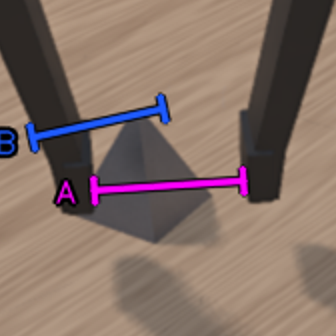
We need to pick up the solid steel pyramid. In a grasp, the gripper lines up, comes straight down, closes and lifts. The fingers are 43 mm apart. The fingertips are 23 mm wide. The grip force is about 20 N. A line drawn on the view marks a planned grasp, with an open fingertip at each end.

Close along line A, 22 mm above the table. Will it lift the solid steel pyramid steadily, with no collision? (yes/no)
no
